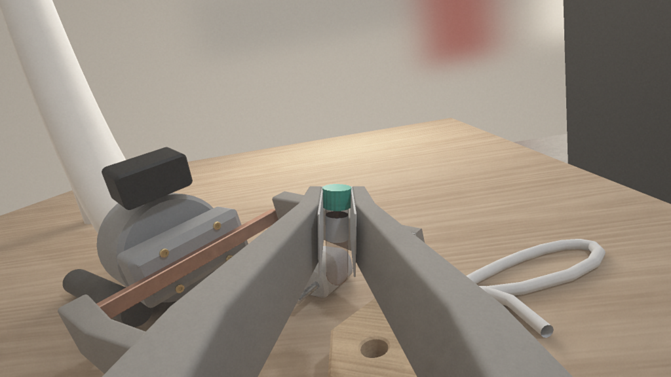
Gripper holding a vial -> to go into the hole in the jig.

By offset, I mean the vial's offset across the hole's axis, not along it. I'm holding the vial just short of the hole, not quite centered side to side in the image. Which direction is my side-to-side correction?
Rightward.
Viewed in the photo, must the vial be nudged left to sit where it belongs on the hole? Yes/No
No
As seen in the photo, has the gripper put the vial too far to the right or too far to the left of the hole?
It has put it too far to the left.
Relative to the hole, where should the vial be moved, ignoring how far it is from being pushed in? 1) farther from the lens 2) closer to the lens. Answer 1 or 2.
2
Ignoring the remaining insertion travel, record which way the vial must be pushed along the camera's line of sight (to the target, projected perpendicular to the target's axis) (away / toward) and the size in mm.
Toward, 9 mm
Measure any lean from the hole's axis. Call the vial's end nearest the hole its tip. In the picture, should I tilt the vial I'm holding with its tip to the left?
No
